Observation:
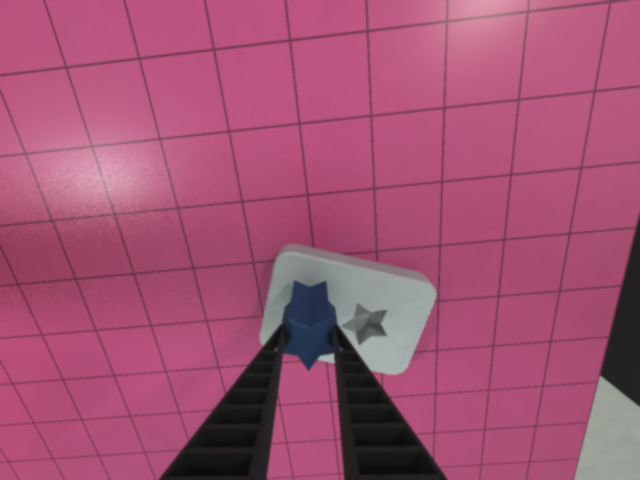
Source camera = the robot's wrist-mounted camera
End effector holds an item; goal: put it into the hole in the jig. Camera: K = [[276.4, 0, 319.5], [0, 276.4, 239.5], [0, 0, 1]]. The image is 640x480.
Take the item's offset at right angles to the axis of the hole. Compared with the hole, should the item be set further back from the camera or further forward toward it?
Further back
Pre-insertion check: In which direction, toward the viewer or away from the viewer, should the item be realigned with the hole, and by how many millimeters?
Away from the viewer, 28.6 mm
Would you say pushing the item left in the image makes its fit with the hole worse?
Yes
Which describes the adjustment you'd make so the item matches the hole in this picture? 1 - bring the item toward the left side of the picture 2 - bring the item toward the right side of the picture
2
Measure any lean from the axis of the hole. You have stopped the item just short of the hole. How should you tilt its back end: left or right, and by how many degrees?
Left, 1.6°
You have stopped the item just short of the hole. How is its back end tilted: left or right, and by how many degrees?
Right, 1.6°
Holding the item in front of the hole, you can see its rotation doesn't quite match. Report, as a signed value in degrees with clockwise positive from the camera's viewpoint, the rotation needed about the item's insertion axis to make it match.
+12.3 degrees
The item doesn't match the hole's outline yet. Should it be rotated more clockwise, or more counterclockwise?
It should be rotated more clockwise.
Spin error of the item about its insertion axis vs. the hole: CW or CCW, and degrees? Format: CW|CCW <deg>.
CCW 12.3
